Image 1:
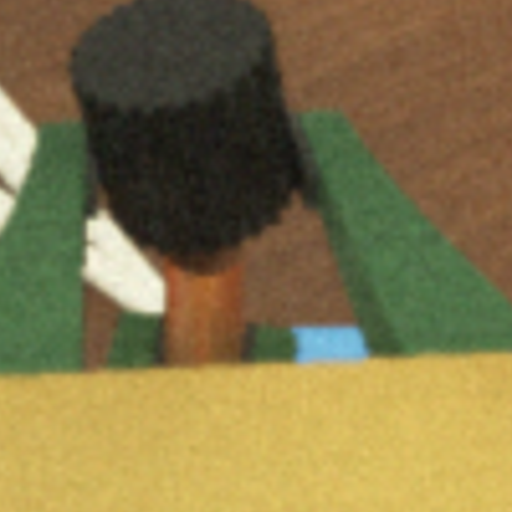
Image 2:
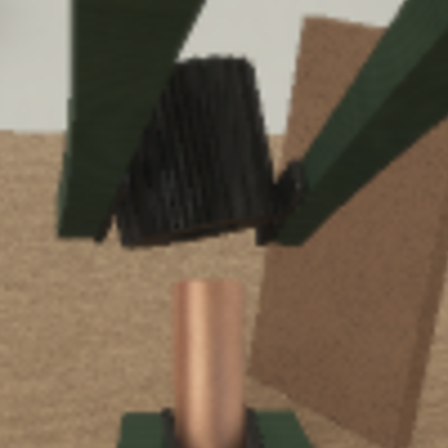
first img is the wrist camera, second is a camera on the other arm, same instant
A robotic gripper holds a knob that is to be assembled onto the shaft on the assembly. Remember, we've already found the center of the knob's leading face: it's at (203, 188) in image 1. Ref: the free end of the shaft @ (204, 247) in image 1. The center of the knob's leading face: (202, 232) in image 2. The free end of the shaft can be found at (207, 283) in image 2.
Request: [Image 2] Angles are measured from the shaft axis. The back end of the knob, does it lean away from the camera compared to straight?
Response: No

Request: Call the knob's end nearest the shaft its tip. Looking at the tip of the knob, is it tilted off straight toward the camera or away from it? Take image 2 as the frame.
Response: Away

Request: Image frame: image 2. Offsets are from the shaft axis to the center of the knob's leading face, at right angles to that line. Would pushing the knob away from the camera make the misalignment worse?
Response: Yes

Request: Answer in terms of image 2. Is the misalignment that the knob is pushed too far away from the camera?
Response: Yes

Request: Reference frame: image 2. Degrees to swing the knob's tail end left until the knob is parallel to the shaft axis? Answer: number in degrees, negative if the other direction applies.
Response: -10

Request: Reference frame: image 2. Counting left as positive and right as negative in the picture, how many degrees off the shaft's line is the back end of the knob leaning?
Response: 10°

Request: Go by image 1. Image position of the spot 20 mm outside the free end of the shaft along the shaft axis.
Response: (205, 97)

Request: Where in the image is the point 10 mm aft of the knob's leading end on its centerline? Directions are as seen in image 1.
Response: (185, 116)

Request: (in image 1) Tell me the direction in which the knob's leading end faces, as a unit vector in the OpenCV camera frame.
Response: [0.20, 0.79, 0.57]

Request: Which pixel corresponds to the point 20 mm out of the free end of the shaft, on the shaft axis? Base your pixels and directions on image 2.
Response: (204, 120)

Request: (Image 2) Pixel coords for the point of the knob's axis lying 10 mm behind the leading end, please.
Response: (186, 152)

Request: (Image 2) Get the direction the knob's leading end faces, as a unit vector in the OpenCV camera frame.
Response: [0.19, 0.98, 0.01]

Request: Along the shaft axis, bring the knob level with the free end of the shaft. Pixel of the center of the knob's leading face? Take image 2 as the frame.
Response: (203, 285)

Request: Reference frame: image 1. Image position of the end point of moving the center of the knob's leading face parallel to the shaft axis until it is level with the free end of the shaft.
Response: (202, 234)

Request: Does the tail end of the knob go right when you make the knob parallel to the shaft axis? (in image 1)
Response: yes

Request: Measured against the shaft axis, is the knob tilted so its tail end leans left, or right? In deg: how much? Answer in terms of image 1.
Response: 10° left
